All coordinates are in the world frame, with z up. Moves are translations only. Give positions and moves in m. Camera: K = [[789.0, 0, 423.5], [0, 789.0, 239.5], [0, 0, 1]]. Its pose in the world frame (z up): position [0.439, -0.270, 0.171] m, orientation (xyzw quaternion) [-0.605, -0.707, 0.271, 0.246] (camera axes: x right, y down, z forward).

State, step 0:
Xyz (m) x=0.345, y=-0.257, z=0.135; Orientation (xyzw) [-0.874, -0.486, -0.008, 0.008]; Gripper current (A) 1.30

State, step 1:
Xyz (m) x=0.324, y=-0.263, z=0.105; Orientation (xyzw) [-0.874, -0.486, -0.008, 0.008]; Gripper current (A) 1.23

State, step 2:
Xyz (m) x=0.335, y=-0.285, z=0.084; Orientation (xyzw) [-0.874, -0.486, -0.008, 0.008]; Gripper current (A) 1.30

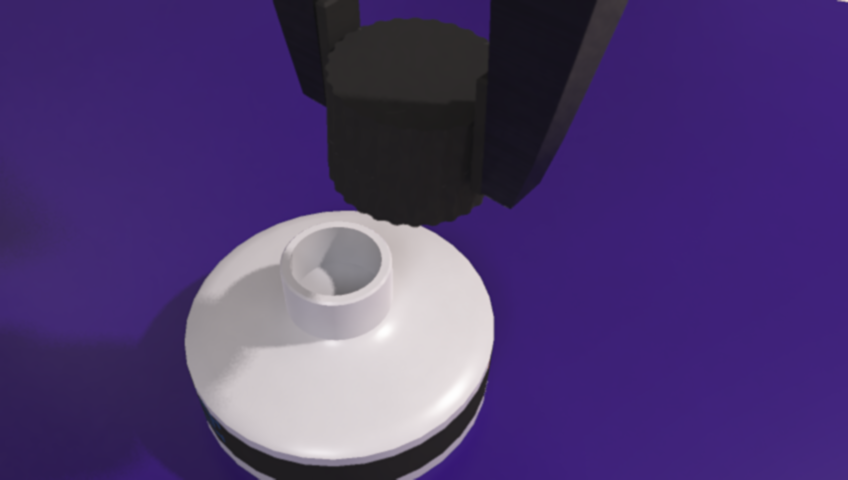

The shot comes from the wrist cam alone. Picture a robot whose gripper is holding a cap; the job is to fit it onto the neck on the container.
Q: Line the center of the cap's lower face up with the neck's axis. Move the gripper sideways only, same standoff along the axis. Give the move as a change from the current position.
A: x=-0.008, y=-0.018, z=0.000

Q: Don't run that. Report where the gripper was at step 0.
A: x=0.345, y=-0.257, z=0.135

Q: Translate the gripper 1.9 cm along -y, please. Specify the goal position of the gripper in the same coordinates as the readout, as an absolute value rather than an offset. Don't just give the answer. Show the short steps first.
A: Now at x=0.335, y=-0.285, z=0.084
Move by x=0.000, y=-0.019, z=0.000
x: 0.335 + 0.000 = 0.335
y: -0.285 - 0.019 = -0.304
z: 0.084 + 0.000 = 0.084
So: x=0.335, y=-0.304, z=0.084
